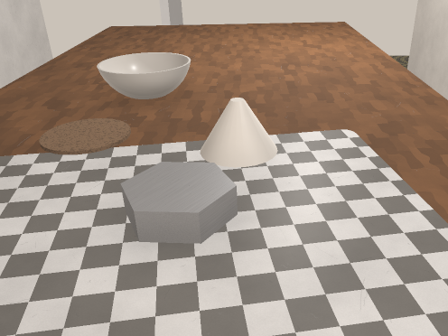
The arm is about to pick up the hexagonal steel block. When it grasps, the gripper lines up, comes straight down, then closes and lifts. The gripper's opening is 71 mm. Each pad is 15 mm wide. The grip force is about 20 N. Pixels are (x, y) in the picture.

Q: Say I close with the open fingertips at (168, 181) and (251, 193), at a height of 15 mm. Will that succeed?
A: No.
